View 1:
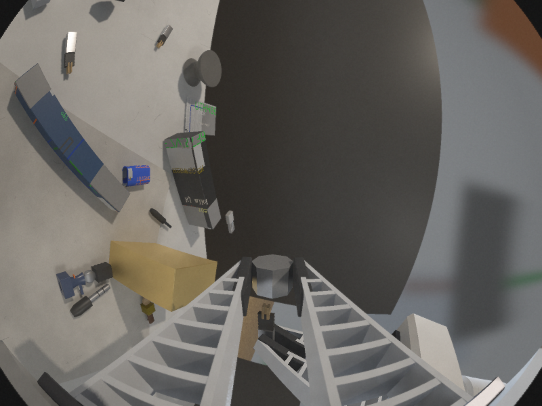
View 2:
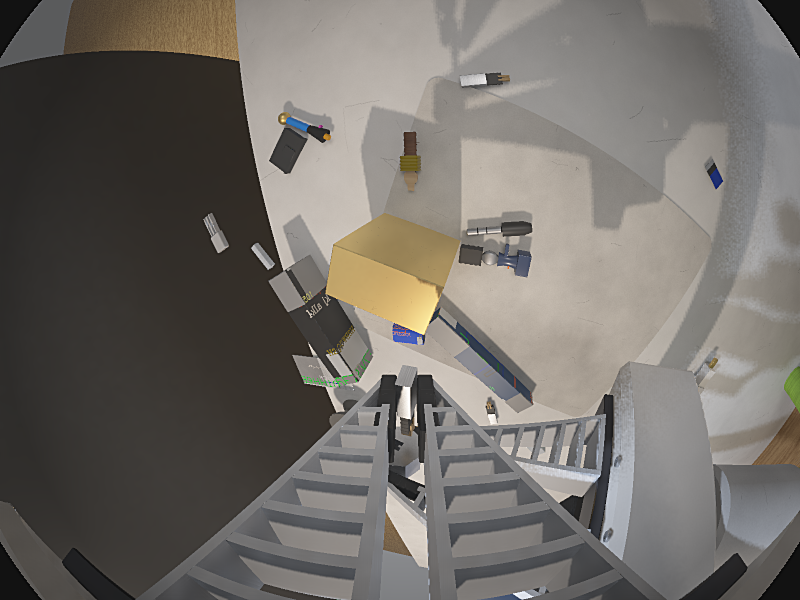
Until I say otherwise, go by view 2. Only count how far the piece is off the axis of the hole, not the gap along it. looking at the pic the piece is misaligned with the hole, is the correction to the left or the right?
to the left
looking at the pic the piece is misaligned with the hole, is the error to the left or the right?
to the right
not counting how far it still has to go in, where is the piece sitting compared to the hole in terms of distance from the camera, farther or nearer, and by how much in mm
farther, 1.0 mm
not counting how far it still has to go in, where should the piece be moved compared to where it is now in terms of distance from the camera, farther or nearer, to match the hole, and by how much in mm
nearer, 1.0 mm
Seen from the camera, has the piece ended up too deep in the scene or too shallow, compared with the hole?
Too deep
